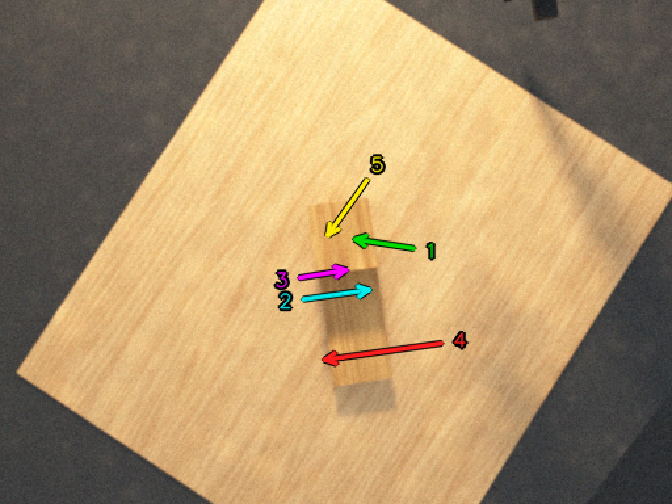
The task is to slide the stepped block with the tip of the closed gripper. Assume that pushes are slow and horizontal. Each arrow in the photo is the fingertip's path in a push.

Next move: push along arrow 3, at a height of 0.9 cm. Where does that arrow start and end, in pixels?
From [299, 277] to [345, 270]

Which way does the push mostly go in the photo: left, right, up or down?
right

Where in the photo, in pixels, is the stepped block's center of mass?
[347, 269]

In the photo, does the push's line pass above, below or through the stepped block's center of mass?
Through it

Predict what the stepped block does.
It slides along with almost no turn.
